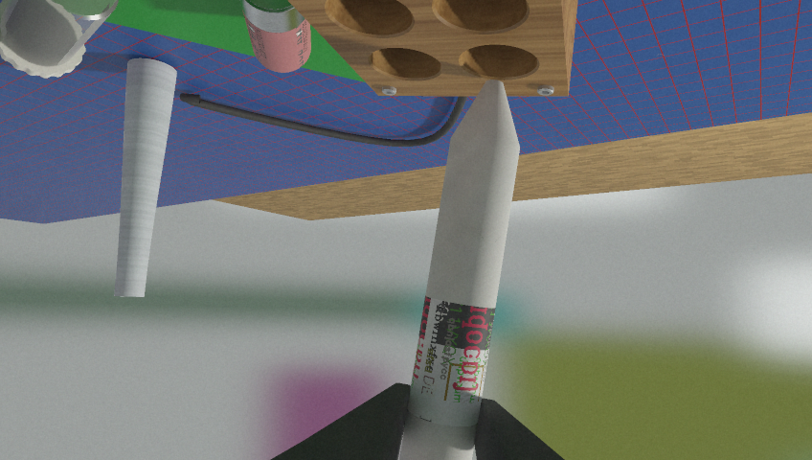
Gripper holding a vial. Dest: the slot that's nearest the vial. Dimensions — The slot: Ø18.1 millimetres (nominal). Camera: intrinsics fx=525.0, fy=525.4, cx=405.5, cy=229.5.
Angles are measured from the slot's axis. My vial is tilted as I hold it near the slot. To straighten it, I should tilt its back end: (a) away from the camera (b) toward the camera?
b

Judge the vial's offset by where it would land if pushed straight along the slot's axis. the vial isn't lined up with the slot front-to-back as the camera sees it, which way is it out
back, away from the camera

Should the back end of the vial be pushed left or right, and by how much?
Right, 2°

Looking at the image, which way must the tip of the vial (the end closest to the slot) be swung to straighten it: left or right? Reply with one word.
left

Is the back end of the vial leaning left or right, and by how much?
Left, 2°
